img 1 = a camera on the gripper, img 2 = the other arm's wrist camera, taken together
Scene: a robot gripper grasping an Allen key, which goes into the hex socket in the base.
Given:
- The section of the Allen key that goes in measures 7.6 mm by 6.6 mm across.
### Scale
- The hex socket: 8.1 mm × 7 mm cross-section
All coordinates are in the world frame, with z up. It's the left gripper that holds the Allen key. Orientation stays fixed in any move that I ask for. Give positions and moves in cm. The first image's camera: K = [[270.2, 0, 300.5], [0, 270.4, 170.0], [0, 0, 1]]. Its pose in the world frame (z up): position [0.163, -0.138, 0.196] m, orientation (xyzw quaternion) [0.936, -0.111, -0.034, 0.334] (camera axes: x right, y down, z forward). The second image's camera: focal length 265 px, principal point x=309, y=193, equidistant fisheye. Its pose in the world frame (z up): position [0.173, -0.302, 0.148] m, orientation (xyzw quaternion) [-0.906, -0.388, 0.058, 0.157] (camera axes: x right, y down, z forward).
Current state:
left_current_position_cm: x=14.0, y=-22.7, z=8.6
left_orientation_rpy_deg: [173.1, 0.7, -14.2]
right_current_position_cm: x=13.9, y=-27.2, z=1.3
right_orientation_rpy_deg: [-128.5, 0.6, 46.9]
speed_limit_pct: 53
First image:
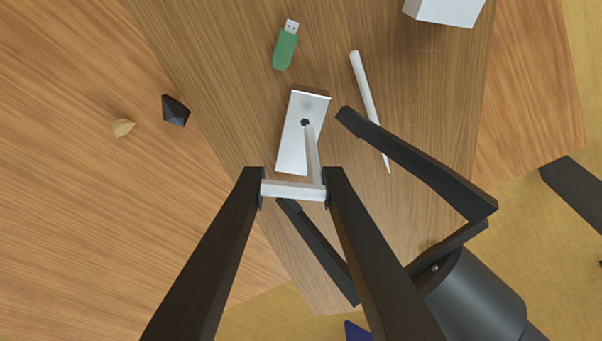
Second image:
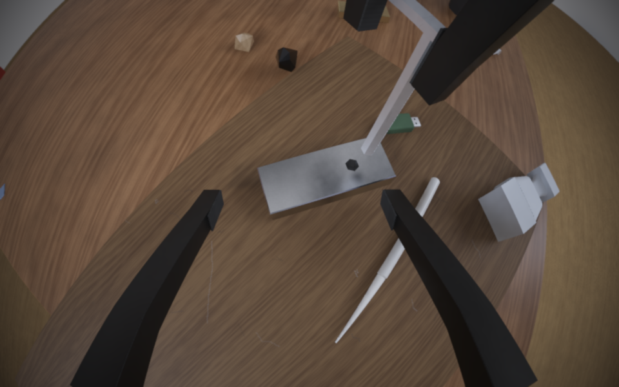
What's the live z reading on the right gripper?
1.3 cm
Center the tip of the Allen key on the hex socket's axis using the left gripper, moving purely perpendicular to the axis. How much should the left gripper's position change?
x=-0.3, y=-0.4, z=0.0
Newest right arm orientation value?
[-128.5, 0.6, 46.9]
